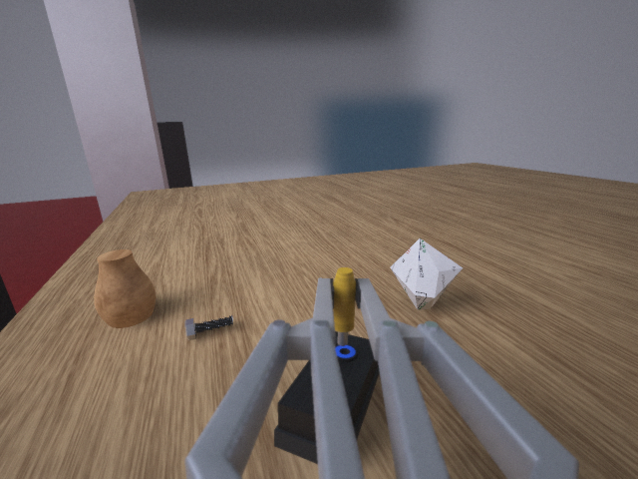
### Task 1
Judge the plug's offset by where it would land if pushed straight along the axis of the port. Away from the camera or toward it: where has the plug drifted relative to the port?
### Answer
Toward it

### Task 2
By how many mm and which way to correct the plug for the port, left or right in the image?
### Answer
1.3 mm right

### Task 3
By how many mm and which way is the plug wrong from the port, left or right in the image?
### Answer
1.3 mm left

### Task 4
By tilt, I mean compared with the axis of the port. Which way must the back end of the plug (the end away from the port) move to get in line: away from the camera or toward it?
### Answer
Away from the camera
